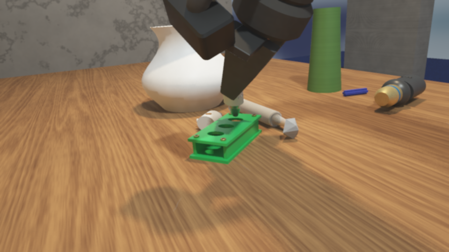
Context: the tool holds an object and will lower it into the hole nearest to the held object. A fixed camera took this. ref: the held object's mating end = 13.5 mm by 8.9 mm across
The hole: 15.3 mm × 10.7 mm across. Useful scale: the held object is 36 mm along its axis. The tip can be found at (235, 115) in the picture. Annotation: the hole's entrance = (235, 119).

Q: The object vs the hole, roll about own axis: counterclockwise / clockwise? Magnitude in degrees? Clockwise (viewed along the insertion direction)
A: Can't tell exactly from this view: somewhere between 39° clockwise and 5° clockwise. A closer look or another angle would help.
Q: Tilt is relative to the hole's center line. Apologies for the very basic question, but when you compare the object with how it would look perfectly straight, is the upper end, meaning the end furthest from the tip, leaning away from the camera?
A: No
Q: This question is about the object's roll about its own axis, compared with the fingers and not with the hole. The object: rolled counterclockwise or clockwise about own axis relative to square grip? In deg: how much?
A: Unclear from this view: somewhere between 34° clockwise and 0°. A closer look or another angle would help.
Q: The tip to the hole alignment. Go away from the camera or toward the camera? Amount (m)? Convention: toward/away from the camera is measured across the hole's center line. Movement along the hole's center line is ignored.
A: Unclear from this view: somewhere between 0.0070 m toward and 0.0070 m away. I'd look again from closer, or from another side.
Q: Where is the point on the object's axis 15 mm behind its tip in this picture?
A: (233, 101)
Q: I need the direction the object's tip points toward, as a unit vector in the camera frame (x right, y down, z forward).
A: [0.10, 0.84, 0.53]
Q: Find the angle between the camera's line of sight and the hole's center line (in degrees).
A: 73°
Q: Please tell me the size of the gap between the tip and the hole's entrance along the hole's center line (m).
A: 0.0029 m
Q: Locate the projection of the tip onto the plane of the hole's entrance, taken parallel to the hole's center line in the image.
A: (235, 118)
